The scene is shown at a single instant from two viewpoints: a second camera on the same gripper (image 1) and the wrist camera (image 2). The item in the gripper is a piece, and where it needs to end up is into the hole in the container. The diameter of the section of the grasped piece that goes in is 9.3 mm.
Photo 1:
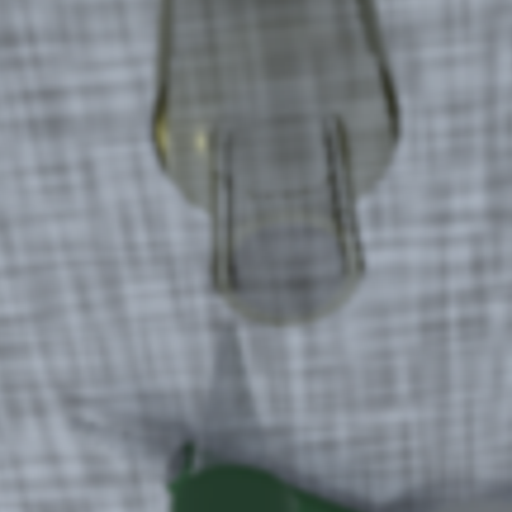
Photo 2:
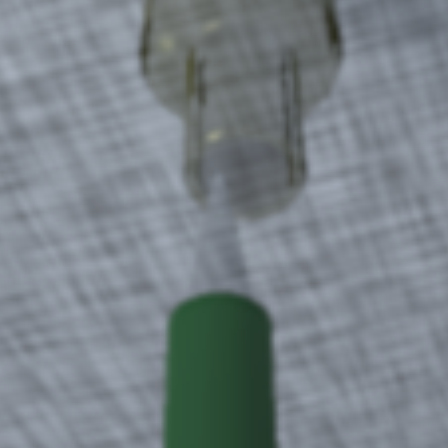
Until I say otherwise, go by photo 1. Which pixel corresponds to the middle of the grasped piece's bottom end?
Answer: (228, 331)
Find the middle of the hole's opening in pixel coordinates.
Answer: (288, 270)
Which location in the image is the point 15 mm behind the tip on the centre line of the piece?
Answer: (230, 418)
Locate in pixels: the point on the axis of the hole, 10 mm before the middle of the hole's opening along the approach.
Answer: (292, 323)
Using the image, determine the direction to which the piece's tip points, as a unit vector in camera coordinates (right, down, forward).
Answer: [0.01, -0.42, 0.91]
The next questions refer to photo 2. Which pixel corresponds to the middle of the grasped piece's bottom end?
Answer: (219, 179)
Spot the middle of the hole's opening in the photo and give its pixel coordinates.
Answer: (245, 176)
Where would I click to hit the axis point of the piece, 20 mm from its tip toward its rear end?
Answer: (219, 279)
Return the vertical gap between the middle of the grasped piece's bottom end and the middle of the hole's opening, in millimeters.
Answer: 8
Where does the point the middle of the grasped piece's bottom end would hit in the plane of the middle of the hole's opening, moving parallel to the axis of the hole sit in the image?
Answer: (218, 142)
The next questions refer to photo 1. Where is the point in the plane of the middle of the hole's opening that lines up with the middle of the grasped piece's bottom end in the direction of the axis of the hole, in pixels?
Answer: (227, 287)
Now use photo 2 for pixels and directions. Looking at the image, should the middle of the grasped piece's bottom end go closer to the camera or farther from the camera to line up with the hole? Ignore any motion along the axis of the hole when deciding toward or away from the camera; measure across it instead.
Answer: Farther
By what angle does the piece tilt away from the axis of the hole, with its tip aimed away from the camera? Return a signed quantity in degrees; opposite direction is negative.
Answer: 0.0
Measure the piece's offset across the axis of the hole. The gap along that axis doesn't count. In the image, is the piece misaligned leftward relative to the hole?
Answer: Yes
